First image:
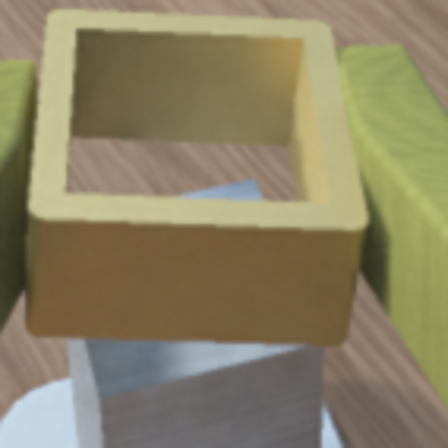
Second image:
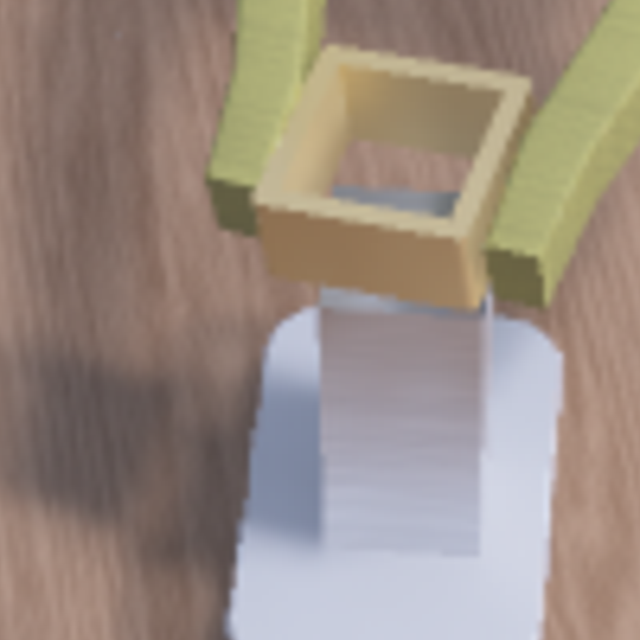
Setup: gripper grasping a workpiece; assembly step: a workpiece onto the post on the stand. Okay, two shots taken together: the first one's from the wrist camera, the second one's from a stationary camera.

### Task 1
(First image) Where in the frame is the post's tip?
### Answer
(183, 279)
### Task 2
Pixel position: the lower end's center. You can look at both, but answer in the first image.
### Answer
(183, 223)
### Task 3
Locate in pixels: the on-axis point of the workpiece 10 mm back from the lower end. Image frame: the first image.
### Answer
(189, 155)
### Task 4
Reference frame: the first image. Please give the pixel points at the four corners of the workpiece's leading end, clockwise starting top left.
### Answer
(43, 117), (313, 128), (349, 349), (23, 339)
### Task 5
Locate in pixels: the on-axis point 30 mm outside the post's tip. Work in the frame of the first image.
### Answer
(174, 80)
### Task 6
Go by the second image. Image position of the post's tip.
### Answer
(407, 250)
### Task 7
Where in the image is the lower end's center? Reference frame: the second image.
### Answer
(405, 214)
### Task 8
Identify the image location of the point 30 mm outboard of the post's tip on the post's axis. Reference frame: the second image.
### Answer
(407, 115)
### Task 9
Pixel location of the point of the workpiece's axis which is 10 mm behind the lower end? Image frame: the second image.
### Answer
(397, 169)
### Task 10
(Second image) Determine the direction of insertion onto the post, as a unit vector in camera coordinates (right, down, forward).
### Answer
[-0.01, 0.63, 0.77]
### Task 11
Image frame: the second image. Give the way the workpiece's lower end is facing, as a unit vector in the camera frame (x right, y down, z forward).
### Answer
[0.10, 0.63, 0.77]
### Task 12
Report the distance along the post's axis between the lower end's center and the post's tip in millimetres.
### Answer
8.6 mm
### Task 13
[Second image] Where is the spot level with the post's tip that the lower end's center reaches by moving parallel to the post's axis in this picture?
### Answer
(405, 252)
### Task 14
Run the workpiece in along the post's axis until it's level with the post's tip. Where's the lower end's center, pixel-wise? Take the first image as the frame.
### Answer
(185, 276)
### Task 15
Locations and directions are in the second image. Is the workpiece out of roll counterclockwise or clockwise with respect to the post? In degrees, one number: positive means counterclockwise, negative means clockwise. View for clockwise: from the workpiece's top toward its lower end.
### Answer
-14
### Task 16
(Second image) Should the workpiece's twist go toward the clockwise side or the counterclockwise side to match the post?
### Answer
counterclockwise
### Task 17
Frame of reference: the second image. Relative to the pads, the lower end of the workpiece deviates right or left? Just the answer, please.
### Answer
Right
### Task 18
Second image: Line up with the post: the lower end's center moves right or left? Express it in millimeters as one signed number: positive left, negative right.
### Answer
-0.4
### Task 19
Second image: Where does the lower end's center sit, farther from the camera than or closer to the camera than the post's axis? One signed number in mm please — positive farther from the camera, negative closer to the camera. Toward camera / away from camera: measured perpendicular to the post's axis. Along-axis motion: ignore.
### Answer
-0.3
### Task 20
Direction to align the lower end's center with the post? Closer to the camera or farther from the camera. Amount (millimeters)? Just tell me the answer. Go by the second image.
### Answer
0.3 mm farther
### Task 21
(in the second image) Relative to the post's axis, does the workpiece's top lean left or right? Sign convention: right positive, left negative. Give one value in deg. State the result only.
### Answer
-6
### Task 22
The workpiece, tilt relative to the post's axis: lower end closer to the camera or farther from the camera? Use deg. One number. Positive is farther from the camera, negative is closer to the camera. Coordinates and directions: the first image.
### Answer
-2
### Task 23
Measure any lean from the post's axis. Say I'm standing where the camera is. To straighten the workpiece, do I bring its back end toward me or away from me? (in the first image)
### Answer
Toward
